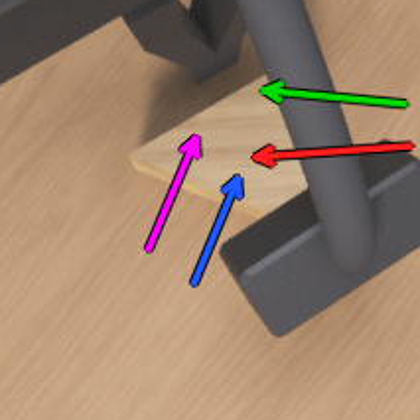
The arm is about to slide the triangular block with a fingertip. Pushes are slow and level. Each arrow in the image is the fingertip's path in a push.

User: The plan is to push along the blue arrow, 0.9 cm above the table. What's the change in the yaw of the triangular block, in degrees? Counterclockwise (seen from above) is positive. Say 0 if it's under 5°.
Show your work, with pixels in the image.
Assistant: The push goes from (194, 283) to (237, 178).
In the image, it goes mostly up.
The center of mass is at (246, 153).
The push's line passes through the center of mass.
Pushing up, through the center of mass, slides it with almost no turn.
Answer: 0
